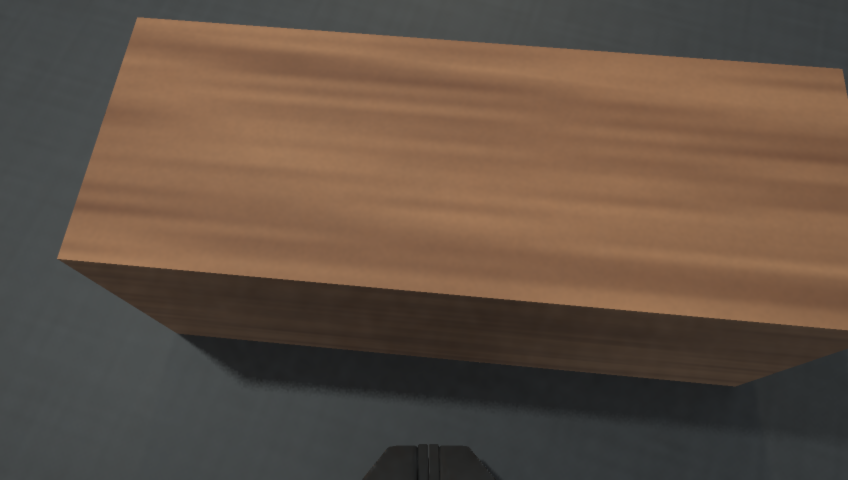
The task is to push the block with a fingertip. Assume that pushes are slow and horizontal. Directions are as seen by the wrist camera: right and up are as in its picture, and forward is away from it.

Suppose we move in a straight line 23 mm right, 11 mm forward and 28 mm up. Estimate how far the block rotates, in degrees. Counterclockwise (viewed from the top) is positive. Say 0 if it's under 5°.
18
